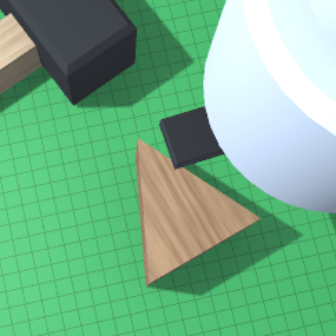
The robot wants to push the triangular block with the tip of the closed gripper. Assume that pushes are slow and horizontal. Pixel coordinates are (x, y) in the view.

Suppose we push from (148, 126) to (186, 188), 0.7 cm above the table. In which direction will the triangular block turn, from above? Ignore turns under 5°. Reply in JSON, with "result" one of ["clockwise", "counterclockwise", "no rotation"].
{"result": "no rotation"}
